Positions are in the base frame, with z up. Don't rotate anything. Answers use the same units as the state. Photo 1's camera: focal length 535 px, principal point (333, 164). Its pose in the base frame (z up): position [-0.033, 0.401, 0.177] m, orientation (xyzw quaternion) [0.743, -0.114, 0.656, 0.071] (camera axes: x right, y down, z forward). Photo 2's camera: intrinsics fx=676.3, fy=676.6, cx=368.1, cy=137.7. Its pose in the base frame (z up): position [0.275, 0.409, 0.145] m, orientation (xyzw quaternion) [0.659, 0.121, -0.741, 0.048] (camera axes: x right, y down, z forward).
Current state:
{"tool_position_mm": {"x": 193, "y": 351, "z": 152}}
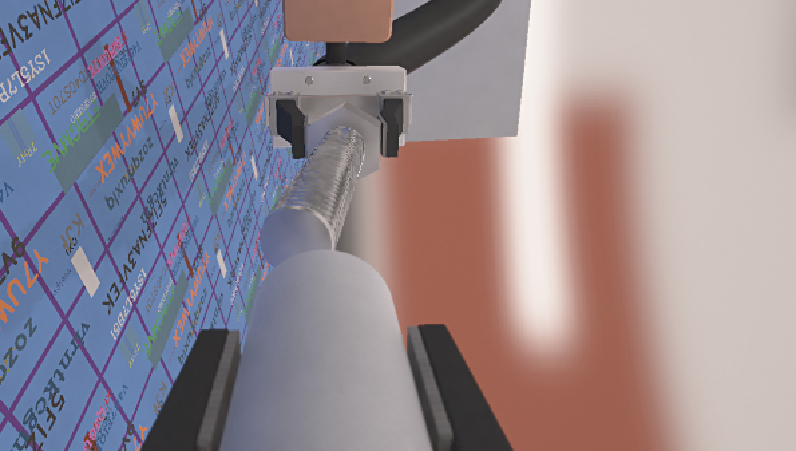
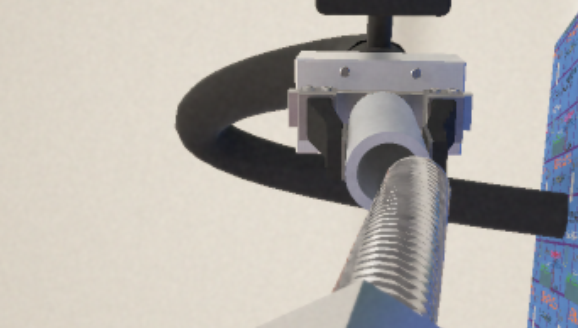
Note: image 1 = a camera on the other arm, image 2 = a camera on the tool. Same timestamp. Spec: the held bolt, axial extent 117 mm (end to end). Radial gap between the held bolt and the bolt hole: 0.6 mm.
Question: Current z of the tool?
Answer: 152
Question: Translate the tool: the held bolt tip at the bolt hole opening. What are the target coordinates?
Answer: {"x": 167, "y": 346, "z": 162}
